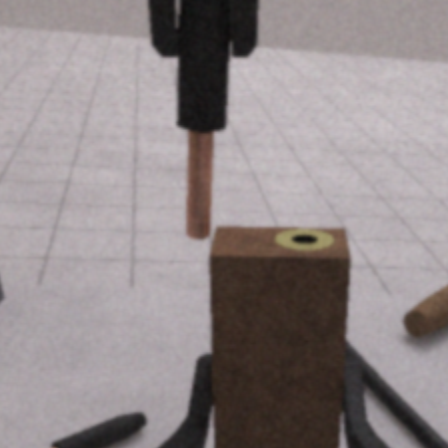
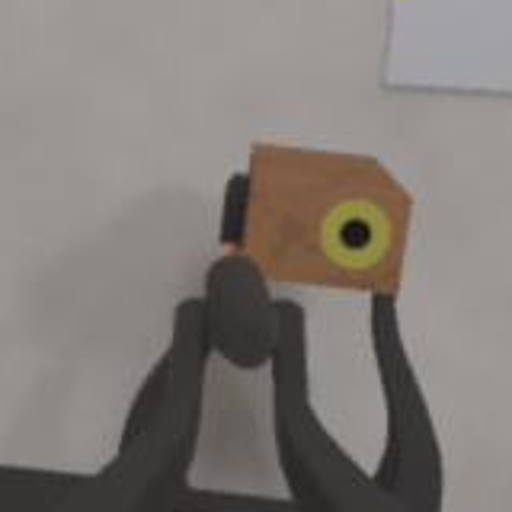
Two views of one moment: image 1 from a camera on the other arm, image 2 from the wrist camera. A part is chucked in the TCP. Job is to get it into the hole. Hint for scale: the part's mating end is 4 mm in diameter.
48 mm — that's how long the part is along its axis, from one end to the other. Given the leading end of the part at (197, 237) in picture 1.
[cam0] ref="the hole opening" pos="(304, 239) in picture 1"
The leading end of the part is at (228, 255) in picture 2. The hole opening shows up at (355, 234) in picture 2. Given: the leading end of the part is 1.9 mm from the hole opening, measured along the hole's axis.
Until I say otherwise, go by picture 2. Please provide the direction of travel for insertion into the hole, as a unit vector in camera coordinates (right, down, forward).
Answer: [0.02, -0.19, 0.98]

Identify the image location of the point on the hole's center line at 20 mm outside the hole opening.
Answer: (369, 261)

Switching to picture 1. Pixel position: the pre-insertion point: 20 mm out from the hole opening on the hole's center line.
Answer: (308, 120)

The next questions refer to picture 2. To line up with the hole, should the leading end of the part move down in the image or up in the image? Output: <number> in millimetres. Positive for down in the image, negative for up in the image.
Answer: -3

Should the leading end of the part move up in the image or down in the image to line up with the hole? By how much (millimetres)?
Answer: up, 3 mm

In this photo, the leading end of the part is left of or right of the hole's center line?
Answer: left

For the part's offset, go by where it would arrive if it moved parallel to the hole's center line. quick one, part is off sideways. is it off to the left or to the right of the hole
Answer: to the left

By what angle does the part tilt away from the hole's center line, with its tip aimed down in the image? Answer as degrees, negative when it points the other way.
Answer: 0

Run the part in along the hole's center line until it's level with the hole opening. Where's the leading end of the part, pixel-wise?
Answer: (228, 253)

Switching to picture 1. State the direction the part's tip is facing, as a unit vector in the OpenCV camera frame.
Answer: [-0.07, 0.90, 0.43]

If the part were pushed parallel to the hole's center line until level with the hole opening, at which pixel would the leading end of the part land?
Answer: (198, 248)

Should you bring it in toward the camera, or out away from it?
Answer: Out away from it
